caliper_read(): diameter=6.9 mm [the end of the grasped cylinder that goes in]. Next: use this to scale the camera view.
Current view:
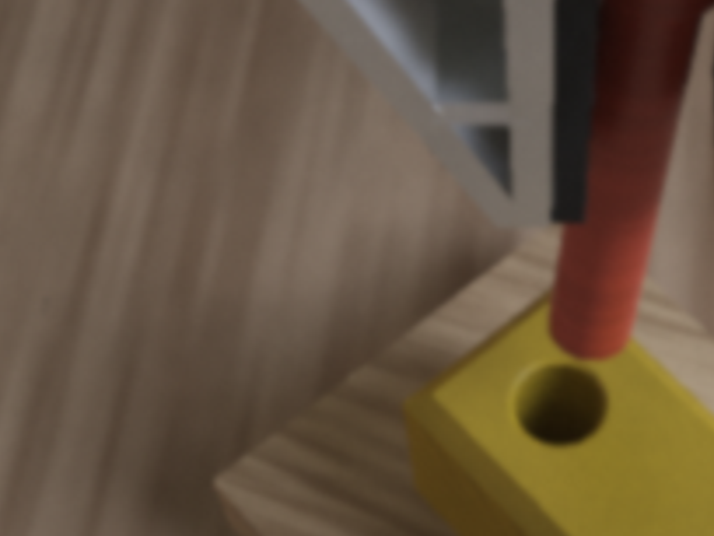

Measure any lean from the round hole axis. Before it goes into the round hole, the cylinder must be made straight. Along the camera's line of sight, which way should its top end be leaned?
Toward the camera
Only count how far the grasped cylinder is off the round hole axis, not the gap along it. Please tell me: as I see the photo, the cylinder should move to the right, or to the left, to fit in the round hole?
To the left
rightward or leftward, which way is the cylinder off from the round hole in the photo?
rightward
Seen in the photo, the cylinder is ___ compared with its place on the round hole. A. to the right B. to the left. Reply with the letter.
A
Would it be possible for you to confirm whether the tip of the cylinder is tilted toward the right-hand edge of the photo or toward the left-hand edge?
It is tilted toward the left-hand edge.
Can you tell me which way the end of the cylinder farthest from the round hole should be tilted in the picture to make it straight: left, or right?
Left
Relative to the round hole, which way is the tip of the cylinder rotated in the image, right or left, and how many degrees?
Left, 5 degrees
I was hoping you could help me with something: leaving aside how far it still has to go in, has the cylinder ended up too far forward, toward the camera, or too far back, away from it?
back
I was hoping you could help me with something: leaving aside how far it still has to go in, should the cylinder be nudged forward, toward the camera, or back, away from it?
forward
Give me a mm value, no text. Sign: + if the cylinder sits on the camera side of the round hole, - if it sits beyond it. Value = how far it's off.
-1.3
